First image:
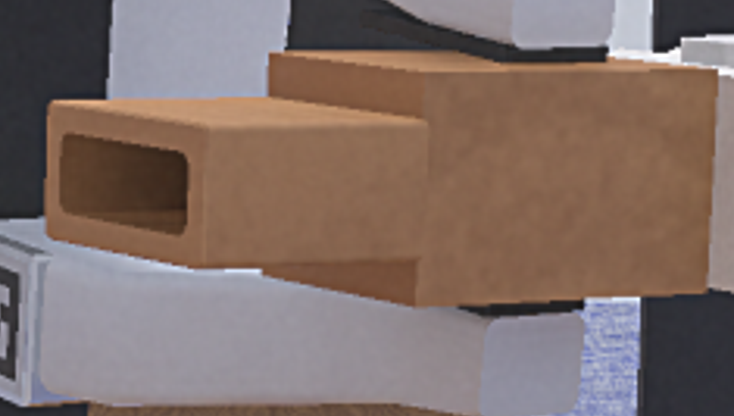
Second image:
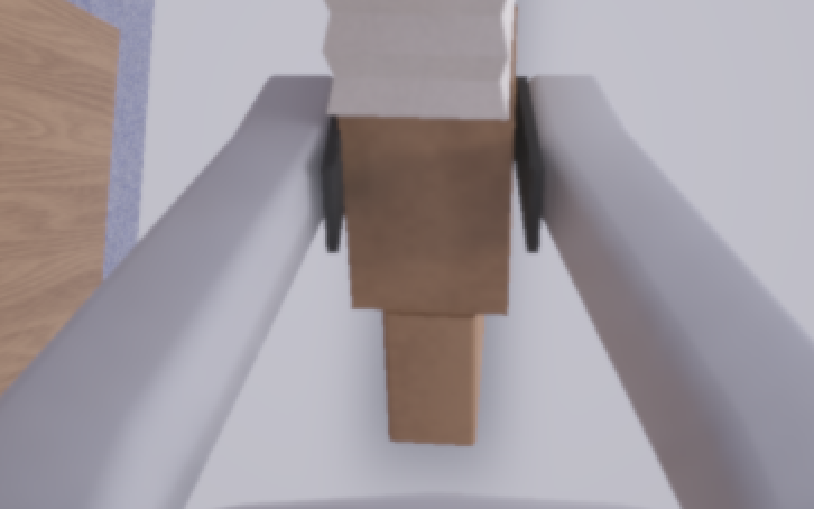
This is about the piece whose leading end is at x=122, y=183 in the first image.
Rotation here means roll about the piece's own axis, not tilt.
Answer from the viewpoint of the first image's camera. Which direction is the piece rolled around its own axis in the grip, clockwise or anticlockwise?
Anticlockwise

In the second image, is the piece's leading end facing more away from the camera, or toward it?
Away
